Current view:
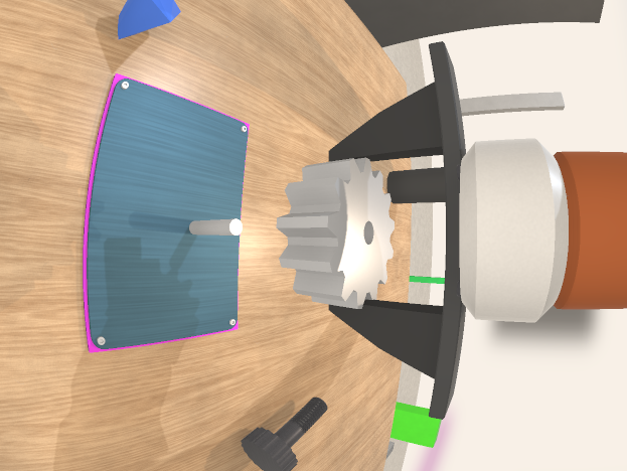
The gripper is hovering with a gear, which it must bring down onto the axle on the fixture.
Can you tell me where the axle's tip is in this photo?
[236, 227]
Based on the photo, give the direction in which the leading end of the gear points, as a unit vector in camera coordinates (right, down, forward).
[-0.82, 0.00, 0.57]
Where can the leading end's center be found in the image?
[323, 232]
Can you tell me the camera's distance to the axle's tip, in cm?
14.8 cm
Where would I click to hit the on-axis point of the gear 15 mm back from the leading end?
[356, 232]
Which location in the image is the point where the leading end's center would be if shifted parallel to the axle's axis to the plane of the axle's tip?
[242, 232]
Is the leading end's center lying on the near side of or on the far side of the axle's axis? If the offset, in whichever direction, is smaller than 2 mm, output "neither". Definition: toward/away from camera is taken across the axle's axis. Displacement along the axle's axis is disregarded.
far side
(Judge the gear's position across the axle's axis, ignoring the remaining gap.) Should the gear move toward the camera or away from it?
toward
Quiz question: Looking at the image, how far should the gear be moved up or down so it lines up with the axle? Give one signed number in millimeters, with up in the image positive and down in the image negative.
+2.6 mm
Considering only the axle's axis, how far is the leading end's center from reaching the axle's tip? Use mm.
51.1 mm
